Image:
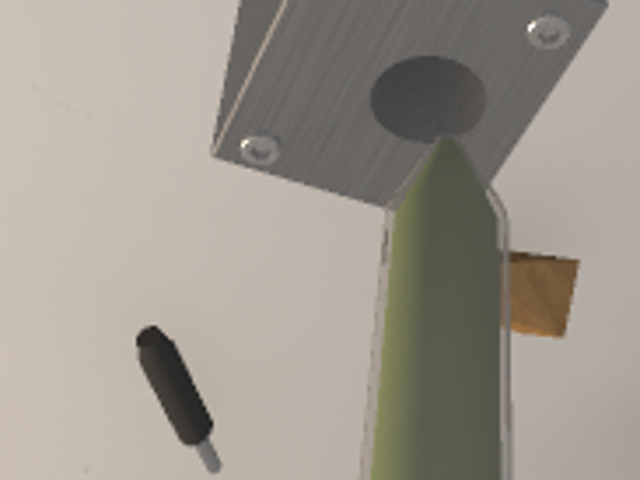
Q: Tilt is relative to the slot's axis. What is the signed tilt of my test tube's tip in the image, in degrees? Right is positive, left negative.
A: 3°
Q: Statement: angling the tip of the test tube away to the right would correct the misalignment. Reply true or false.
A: false
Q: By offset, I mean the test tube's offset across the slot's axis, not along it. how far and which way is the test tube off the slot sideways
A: 2.5 mm right
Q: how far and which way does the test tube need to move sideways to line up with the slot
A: 2.5 mm left
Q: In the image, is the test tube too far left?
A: No
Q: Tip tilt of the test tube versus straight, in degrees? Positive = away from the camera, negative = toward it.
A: +2°
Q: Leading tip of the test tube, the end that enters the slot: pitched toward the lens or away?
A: Away
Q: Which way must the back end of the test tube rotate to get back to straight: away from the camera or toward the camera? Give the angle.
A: Away from the camera, 2°
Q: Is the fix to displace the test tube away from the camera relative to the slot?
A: No
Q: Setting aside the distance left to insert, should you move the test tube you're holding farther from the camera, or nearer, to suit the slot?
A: Nearer
